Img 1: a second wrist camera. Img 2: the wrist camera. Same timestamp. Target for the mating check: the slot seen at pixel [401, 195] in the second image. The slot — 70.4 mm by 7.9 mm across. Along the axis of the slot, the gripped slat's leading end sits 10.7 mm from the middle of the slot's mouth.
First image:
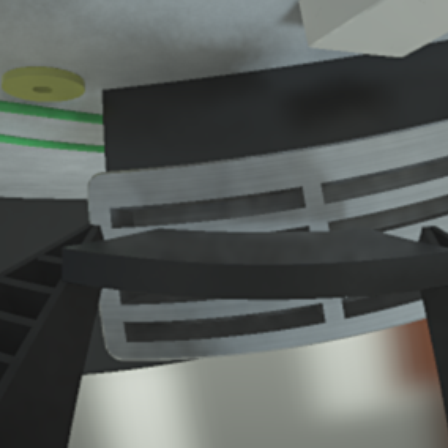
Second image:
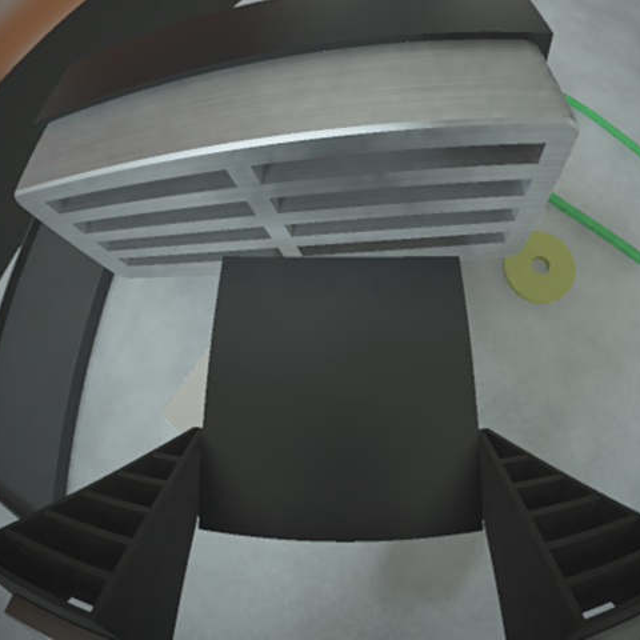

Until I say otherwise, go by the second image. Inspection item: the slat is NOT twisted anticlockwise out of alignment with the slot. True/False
True
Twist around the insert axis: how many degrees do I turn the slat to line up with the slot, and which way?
9°, counterclockwise
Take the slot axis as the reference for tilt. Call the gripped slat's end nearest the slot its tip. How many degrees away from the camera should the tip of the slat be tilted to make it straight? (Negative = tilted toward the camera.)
-3°
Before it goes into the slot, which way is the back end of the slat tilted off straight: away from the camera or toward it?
The back end is tilted 3° toward the camera.
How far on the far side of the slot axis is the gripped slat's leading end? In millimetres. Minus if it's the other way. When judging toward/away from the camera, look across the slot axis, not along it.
17.1
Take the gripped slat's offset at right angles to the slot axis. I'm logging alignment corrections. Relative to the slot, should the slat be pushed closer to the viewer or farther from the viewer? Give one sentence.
It should be pushed closer to the viewer.
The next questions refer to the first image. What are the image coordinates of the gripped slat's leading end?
(263, 241)
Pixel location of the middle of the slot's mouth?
(216, 289)
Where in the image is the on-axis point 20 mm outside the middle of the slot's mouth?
(209, 298)
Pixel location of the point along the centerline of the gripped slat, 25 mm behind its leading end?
(262, 249)
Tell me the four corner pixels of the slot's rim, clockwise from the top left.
(117, 284), (316, 264), (319, 285), (120, 305)
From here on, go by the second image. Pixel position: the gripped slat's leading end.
(340, 261)
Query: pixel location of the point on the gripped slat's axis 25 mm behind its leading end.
(340, 345)
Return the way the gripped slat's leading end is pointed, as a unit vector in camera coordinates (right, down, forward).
[0.00, -0.86, 0.51]
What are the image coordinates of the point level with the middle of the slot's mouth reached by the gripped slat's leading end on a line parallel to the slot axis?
(340, 229)
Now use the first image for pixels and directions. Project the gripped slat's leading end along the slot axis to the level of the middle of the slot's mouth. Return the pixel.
(263, 240)
